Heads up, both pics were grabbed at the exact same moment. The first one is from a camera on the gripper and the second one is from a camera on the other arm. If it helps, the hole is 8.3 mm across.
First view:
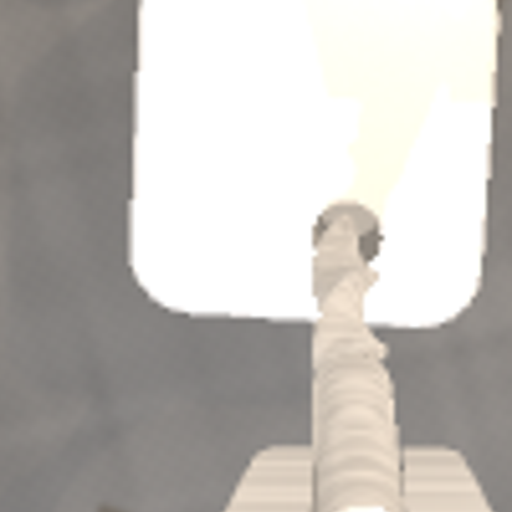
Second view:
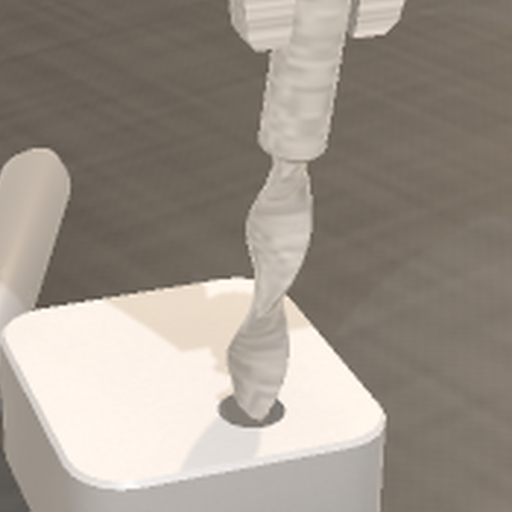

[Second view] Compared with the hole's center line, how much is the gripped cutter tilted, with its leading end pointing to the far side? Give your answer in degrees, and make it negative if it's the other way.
5
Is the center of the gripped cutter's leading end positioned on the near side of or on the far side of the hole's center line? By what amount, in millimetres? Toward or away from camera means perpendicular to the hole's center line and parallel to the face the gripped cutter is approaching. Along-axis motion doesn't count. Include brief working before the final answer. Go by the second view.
The second view: leading end at (250, 401), hole at (251, 409)
The first view: leading end at (343, 243), hole at (347, 236)
Let g be the gap along the axis, d the offset away from the second view's camera, and s the offset to the right in the second view
s ≈ -0.1 mm
In the second view it looks 1.0 mm out along the axis: 0.84 g + 0.54 d = 1.0
In the first view it looks 0.9 mm out along the axis: 0.25 g - 0.92 d + 0.3 s = 0.9
Solving: g = 1.6 mm, d = -0.6 mm
Answer: 0.6 mm to the near side
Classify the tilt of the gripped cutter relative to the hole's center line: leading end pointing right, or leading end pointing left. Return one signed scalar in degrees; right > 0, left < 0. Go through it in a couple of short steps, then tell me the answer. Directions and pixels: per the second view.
Leading end at (250, 401)
50 mm back along its center line: (308, 41)
If it were straight, that would be at (259, 21)
The difference has a component of 48.7 px right
At about 9.19 px/mm, that's 48.7 / 9.19 = 5.3 mm
Its rear end leans asin(5.3 / 50) = 6° that way, so its leading end points left
Answer: -6
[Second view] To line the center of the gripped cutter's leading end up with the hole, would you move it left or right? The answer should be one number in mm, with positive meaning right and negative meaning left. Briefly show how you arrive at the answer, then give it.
Leading end at (250, 401), hole at (251, 409)
Gap along the axis ≈ 1.6 mm
Pushed straight in, it lands at (250, 412)
Its miss has a component of 1.2 px left
Scale that way ≈ 8.13 px/mm
Offset = 1.2 / 8.13 = 0.1 mm
Answer: 0.1
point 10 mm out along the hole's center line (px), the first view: (344, 259)
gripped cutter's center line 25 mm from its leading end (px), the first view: (348, 335)
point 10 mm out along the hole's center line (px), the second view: (253, 340)
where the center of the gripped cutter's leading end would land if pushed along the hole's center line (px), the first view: (343, 240)
